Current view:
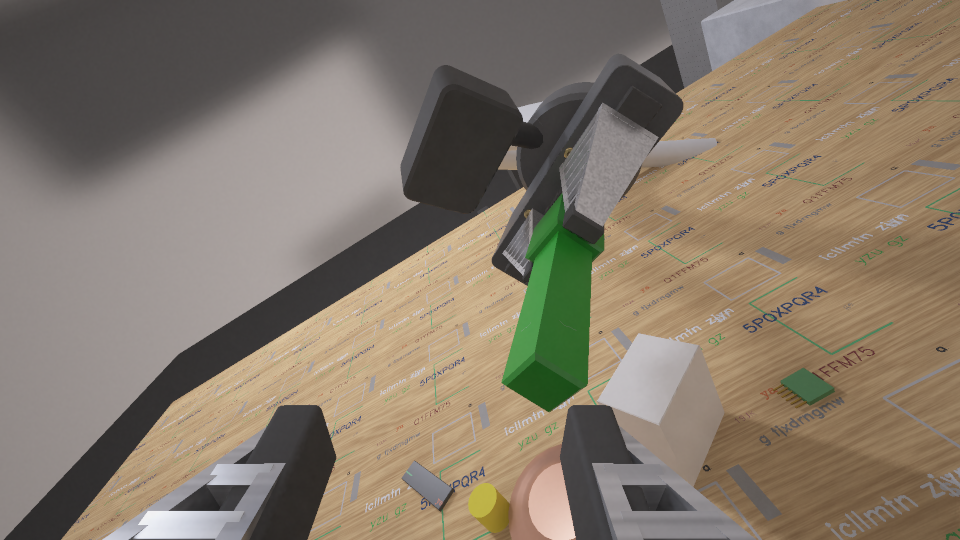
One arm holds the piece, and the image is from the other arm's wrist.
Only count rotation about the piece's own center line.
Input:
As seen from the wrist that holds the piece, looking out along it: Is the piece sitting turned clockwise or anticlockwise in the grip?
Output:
anticlockwise
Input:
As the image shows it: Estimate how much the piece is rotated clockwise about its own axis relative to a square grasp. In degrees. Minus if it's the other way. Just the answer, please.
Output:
3.3
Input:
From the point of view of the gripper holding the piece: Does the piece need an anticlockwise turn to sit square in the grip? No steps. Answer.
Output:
no
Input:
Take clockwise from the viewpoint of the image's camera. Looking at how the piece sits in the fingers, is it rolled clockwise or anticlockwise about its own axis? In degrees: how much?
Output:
clockwise, 3.3 degrees
